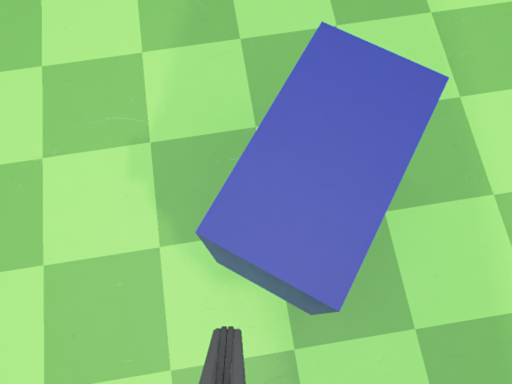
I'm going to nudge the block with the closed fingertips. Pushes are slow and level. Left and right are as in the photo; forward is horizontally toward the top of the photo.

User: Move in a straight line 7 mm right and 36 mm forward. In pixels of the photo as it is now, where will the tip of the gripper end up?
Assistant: (249, 231)

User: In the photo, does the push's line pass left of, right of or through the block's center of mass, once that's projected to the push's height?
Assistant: Left of it

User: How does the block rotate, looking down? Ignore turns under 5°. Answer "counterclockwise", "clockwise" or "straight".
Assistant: clockwise
